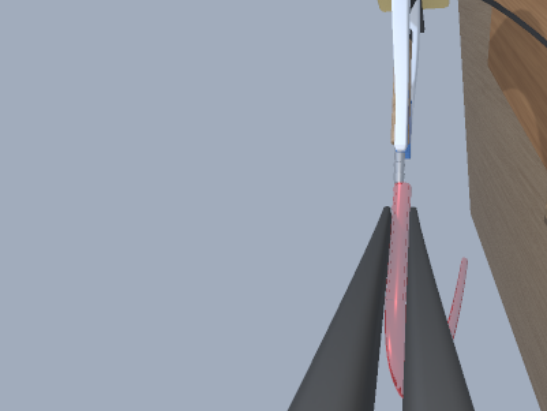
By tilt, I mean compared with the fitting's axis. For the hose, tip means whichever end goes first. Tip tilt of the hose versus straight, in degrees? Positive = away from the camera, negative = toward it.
+10°

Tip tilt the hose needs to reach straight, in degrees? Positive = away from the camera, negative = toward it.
-10°

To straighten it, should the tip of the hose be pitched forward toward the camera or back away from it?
The tip should be pitched forward toward the camera.

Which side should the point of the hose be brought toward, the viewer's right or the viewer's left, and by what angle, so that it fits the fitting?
The viewer's left, 2°

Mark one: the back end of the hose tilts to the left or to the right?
left

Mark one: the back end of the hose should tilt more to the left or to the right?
right

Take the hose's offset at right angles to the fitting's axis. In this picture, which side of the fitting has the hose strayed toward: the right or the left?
It has strayed toward the right.

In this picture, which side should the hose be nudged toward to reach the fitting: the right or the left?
It should be nudged toward the left.
